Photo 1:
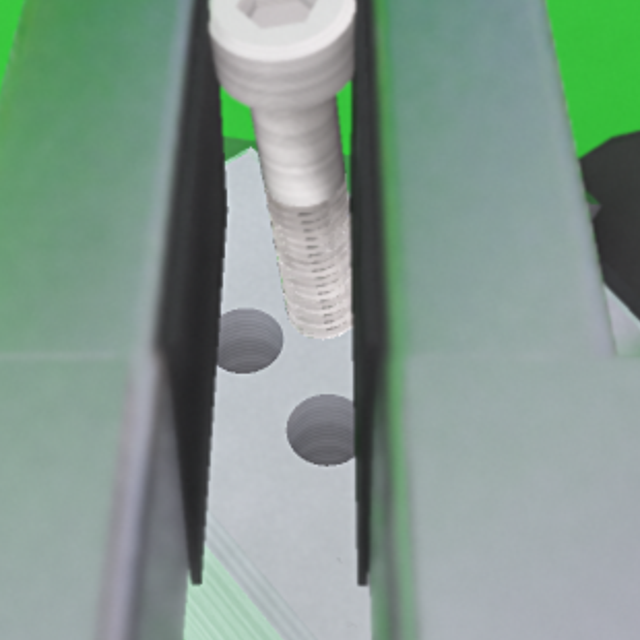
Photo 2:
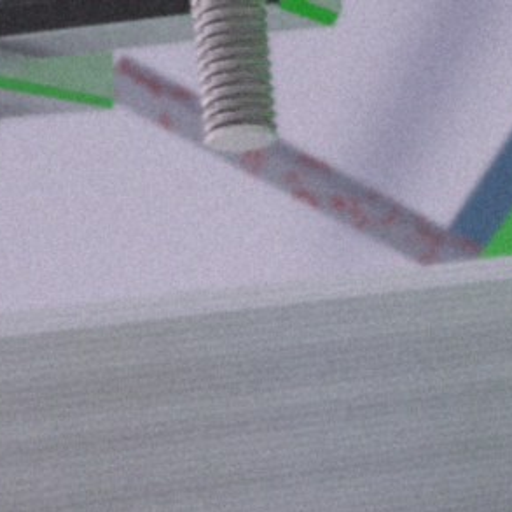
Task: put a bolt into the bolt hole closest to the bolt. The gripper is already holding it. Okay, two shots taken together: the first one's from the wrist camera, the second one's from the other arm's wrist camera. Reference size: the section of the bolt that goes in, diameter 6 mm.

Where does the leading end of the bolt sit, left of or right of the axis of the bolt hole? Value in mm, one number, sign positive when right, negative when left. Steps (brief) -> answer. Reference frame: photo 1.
Leading end at [323, 309], bolt hole at [327, 429]
Gap along the axis ≈ 12.0 mm
Pushed straight in, it lands at [325, 390]
Its miss has a component of 0.7 px left
Scale that way ≈ 11.9 px/mm
Offset = 0.7 / 11.9 = 0.1 mm
So: -0.1
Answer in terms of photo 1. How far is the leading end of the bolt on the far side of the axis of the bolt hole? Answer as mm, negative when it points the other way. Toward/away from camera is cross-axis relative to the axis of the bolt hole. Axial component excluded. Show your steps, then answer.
Photo 1: leading end at [323, 309], bolt hole at [327, 429]
Photo 2: leading end at [241, 141], bolt hole at [223, 304]
Let g be the gap along the axis, d the offset away from photo 1's camera, and s the offset to the right in photo 1
s ≈ -0.1 mm
In photo 1 it looks 9.3 mm out along the axis: 0.51 g + 0.86 d = 9.3
In photo 2 it looks 12.1 mm out along the axis: 1.0 g + 0.05 d + 0.07 s = 12.1
Solving: g = 11.9 mm, d = 3.7 mm
So: 3.7
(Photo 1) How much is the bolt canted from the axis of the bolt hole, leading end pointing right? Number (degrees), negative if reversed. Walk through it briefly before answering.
Leading end at [323, 309]
30 mm back along its center line: [284, 37]
If it were straight, that would be at [316, 35]
The difference has a component of 32.8 px left
At about 15.86 px/mm, that's 32.8 / 15.86 = 2.1 mm
Its tail end leans asin(2.1 / 30) = 4° that way, so its leading end points right
So: 4
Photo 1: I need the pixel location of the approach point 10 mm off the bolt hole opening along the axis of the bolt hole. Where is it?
[325, 363]
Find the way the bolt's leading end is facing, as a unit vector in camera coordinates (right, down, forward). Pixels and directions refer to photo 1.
[0.10, 0.64, 0.77]
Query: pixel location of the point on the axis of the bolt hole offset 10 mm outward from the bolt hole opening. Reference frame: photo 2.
[205, 177]
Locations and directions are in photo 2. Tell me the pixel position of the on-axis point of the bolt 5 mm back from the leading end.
[235, 76]
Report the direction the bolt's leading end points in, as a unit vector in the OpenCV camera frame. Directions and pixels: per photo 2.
[0.10, 0.99, 0.04]
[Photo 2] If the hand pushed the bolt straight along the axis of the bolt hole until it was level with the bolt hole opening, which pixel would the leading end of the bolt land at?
[262, 297]
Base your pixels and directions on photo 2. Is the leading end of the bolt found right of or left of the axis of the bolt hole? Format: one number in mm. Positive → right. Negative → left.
3.2
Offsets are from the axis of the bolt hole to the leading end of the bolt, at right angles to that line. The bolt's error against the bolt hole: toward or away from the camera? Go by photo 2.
Toward
